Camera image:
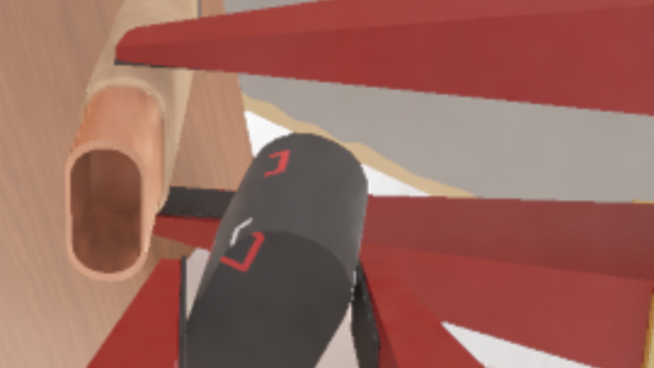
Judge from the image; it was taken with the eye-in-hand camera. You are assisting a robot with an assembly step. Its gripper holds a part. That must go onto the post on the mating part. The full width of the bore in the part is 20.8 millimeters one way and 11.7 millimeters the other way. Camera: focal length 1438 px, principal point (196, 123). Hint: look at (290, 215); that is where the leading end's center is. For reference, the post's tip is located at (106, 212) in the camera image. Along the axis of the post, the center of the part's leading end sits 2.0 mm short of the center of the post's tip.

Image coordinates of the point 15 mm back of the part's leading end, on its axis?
(274, 282)
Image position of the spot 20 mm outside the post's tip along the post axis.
(83, 287)
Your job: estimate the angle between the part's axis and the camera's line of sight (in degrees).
31
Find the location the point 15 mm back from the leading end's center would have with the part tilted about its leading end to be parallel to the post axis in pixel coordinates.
(289, 272)
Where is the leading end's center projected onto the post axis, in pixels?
(104, 219)
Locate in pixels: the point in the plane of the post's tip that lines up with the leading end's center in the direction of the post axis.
(290, 208)
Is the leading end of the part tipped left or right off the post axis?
Right
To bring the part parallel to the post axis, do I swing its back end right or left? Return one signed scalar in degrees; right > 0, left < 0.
6
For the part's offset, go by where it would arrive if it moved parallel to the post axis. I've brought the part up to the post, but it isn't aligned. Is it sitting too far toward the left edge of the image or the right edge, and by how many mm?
The right edge, 22.4 mm
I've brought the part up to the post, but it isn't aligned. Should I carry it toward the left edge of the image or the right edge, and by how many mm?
The left edge, 22.4 mm
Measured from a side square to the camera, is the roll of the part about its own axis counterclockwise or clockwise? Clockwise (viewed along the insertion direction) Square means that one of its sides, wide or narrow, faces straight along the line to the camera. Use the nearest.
Clockwise
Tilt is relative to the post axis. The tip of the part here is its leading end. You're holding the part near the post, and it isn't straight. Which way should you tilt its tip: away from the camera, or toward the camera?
away
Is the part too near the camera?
Yes
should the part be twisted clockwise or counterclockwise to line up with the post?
counterclockwise
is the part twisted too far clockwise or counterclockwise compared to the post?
clockwise
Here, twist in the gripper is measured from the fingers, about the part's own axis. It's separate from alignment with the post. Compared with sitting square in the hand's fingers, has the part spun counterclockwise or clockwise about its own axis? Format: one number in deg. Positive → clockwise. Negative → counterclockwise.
22
